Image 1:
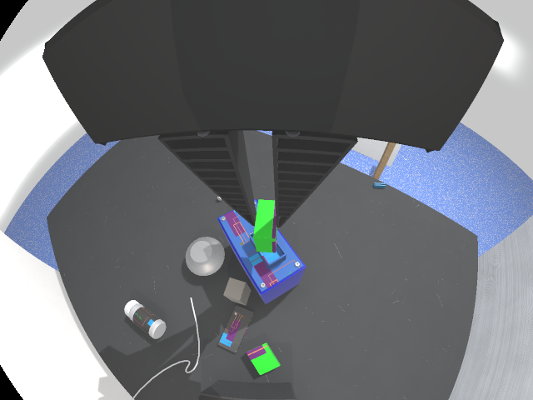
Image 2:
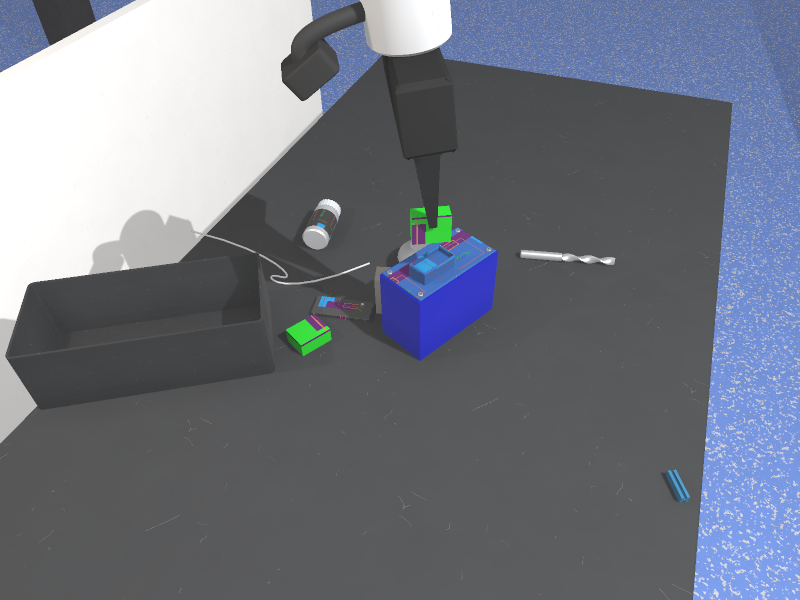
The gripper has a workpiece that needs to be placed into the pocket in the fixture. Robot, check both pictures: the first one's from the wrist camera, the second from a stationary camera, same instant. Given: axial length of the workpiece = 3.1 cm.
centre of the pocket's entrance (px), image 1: (266, 244)
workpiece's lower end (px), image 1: (267, 234)
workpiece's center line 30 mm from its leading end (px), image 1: (266, 218)
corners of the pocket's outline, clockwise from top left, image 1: (250, 234), (265, 226), (284, 253), (268, 263)
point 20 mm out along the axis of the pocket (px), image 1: (266, 236)
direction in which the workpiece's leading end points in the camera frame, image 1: [-0.01, 0.59, 0.81]
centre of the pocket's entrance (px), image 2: (432, 259)
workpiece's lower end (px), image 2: (430, 237)
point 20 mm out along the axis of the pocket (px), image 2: (432, 243)
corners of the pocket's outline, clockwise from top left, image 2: (410, 263), (439, 245), (453, 254), (424, 273)
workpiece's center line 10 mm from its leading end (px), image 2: (430, 229)
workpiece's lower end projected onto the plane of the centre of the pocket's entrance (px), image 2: (429, 260)
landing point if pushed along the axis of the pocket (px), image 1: (269, 246)
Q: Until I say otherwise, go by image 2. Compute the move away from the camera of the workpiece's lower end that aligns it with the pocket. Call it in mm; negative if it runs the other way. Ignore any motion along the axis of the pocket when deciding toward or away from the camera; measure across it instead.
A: +2.9
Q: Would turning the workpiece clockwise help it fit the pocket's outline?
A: No.
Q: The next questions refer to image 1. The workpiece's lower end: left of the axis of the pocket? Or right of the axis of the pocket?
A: right
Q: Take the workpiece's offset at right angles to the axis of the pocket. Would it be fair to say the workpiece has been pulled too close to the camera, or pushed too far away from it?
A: pulled
